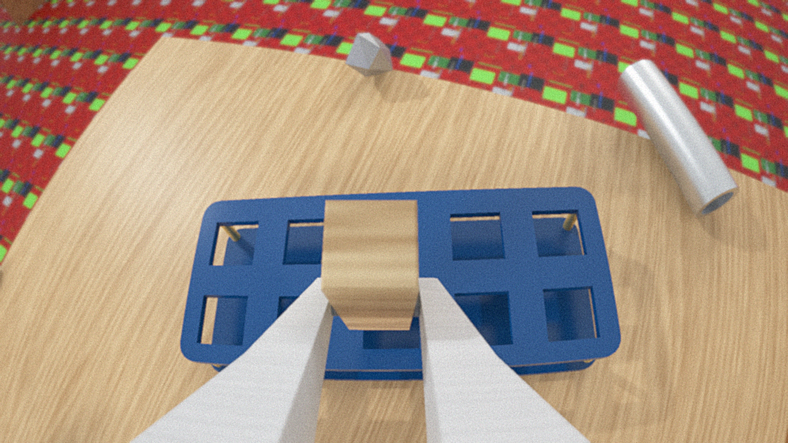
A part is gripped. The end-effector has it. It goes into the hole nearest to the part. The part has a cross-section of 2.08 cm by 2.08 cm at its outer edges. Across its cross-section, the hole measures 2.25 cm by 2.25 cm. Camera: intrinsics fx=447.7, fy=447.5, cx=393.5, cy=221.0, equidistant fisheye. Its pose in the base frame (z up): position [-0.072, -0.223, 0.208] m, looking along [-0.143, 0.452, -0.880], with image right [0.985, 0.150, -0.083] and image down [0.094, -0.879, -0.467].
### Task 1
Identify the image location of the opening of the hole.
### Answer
(391, 321)
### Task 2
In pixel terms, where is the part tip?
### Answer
(379, 301)
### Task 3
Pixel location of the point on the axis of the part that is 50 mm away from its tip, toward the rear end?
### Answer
(373, 261)
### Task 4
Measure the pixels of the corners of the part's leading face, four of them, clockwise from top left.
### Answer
(352, 274), (406, 274), (407, 328), (351, 328)
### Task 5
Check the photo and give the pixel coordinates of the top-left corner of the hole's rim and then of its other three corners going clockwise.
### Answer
(364, 295), (418, 294), (419, 348), (362, 349)
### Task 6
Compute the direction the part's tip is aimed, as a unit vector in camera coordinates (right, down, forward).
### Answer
[0.00, 0.37, 0.93]
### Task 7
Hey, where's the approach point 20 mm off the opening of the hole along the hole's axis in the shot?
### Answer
(386, 307)
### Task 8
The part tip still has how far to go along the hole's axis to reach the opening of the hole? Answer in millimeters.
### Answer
22.7 mm
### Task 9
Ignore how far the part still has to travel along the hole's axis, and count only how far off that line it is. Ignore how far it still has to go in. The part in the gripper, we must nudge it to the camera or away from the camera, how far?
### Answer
To the camera, 2.1 mm.
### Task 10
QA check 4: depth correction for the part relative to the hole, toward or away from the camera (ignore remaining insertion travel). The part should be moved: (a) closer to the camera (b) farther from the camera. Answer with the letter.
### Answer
a
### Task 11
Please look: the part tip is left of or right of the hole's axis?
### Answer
Left
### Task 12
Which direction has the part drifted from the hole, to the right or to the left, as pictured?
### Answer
It has drifted to the left.
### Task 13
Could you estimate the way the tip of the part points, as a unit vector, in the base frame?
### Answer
[-0.10, 0.10, -0.99]
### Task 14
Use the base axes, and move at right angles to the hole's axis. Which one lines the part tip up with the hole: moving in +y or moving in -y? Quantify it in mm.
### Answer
-y, 1.1 mm
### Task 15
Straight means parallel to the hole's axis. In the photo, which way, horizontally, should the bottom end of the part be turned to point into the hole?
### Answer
Right
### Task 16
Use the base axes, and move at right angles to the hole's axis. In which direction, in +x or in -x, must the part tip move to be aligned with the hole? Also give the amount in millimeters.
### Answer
+x, 2.4 mm
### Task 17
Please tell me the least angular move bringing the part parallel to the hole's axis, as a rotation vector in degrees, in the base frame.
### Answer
[-6, -6, 0]
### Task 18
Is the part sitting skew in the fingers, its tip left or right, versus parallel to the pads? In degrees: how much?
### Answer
0°
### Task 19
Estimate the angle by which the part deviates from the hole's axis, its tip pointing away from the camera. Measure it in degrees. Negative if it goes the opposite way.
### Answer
8
